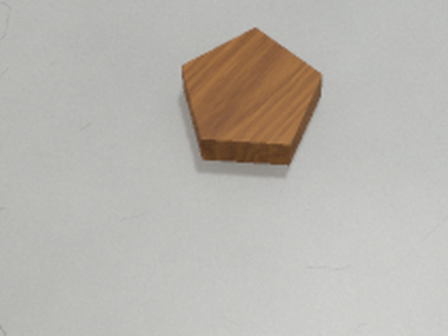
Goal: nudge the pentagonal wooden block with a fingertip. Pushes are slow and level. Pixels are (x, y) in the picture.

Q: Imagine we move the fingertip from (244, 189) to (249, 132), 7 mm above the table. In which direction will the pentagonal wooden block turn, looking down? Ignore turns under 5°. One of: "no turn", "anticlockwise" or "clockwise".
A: no turn
